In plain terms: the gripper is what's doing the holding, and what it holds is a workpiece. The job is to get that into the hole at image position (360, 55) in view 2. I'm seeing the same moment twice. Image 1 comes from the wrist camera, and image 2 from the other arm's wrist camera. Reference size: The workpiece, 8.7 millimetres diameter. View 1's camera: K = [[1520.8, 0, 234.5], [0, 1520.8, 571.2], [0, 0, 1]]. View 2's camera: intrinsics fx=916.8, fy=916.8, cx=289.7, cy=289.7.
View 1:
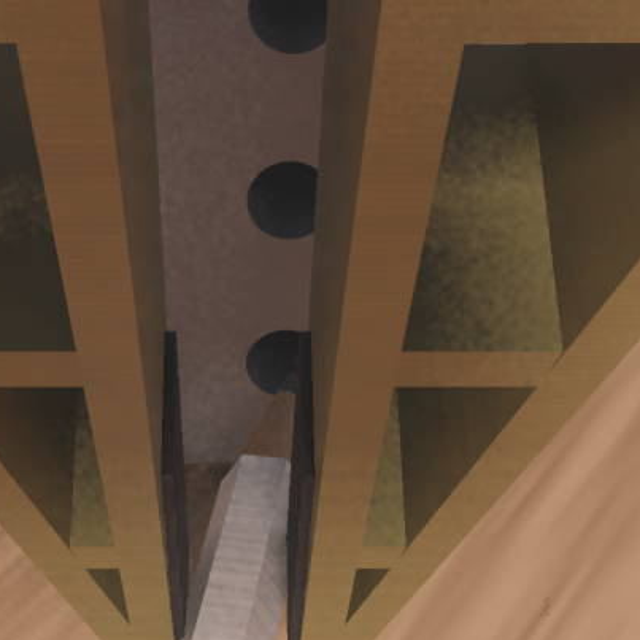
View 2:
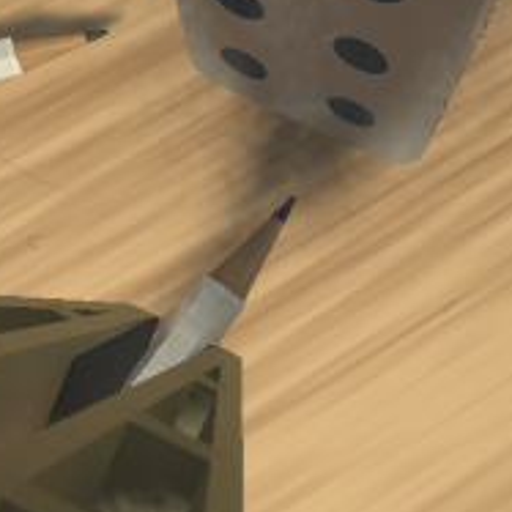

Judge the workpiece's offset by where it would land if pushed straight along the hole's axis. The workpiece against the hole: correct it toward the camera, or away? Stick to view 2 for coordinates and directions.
toward the camera

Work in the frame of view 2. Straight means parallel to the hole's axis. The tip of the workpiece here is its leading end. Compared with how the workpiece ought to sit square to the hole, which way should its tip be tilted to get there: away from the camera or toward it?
Away from the camera

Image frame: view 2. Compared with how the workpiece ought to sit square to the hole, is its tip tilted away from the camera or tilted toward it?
Toward it

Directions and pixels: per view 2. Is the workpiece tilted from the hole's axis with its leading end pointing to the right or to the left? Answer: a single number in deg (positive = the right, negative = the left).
10
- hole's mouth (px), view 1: (289, 201)
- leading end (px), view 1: (292, 374)
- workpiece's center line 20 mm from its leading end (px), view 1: (263, 489)
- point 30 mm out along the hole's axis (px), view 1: (297, 342)
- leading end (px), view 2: (294, 197)
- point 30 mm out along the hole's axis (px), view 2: (279, 214)
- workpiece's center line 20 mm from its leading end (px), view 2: (222, 293)
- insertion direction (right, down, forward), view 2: [0.44, -0.88, 0.20]
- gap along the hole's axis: 24.1 mm
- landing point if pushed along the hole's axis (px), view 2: (356, 77)
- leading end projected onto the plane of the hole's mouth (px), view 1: (286, 261)

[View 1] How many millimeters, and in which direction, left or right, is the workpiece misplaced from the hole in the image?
0.7 mm, left

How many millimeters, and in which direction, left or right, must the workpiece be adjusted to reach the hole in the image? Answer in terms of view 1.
0.7 mm, right
